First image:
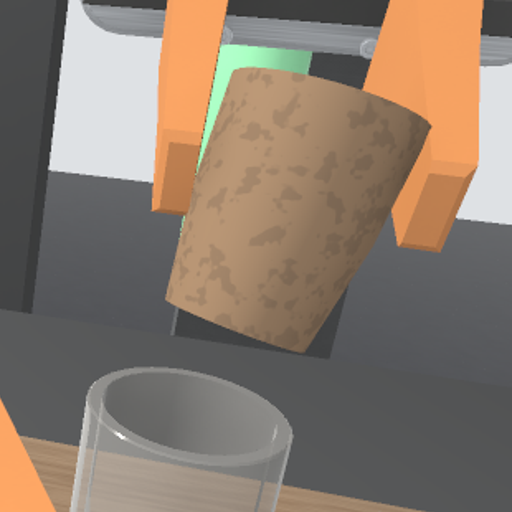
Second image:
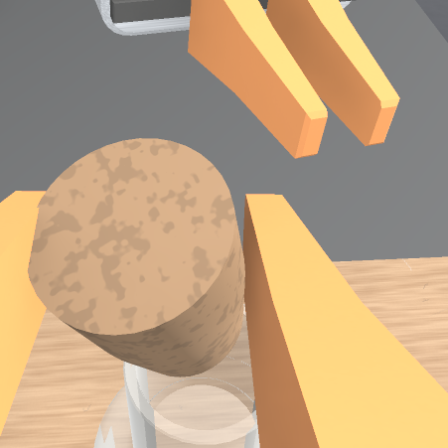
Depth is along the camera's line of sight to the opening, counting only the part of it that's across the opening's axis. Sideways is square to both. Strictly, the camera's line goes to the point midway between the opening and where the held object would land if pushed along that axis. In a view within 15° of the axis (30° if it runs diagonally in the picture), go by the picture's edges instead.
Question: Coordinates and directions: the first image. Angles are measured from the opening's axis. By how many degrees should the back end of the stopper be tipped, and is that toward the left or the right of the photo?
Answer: 11°, toward the left.
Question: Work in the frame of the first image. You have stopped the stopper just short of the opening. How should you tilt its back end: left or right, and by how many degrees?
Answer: Left, 11°
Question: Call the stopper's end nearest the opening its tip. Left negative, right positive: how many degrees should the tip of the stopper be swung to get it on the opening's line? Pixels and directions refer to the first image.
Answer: 11°
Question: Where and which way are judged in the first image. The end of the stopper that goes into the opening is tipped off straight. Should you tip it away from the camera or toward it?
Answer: away
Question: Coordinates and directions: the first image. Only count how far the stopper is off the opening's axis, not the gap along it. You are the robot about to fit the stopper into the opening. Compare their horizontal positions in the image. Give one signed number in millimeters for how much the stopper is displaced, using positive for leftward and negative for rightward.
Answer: -5 mm
